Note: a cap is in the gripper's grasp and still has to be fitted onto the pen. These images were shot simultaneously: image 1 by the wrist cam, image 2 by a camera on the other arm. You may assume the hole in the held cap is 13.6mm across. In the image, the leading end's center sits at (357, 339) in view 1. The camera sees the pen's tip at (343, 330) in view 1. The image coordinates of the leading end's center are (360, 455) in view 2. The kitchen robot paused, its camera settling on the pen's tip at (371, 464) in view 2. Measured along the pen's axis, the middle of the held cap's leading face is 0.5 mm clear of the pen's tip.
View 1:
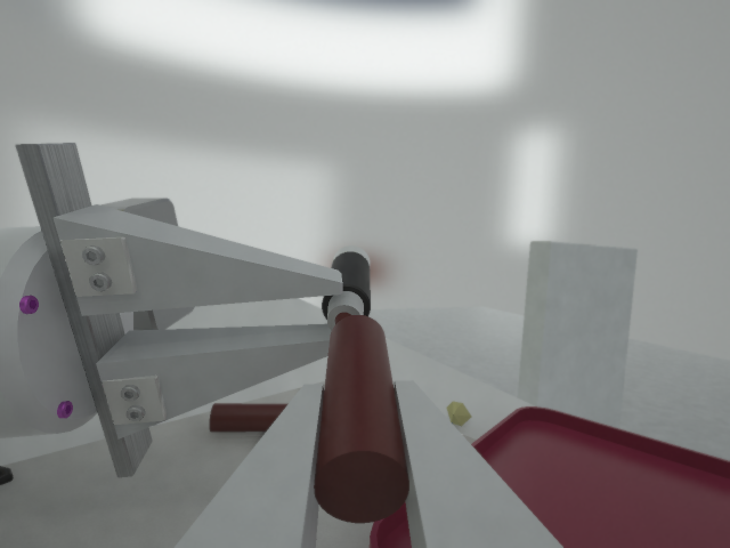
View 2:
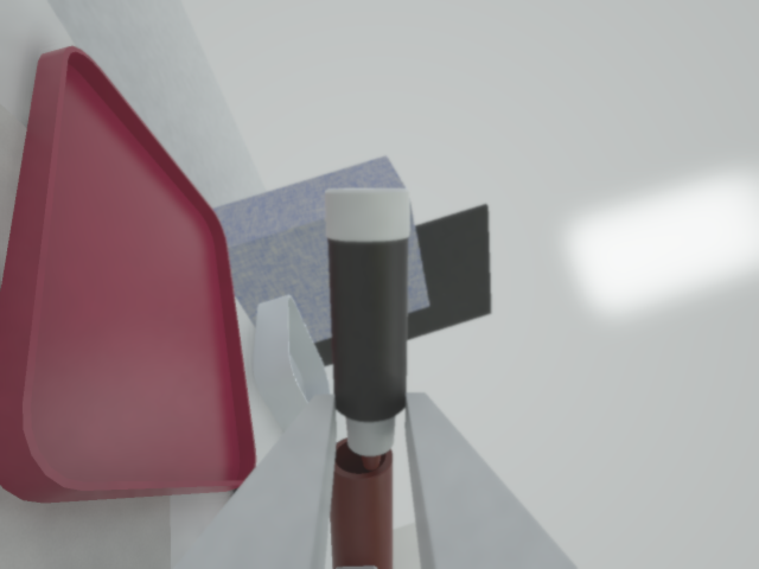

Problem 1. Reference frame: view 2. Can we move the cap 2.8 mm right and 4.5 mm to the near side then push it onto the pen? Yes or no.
No. Tilt the cap's back end 2.1° to the near side, pivoting on its leading end. Then make that move, and push it straight on.
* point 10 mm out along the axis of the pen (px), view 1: (341, 347)
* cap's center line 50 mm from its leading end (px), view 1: (361, 467)
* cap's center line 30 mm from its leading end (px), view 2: (362, 543)
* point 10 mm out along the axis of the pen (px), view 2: (371, 498)
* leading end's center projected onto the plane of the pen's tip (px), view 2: (360, 453)
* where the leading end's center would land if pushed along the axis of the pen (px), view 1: (357, 338)
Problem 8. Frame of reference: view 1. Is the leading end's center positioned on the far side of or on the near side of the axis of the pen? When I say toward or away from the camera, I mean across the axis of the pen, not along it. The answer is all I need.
far side
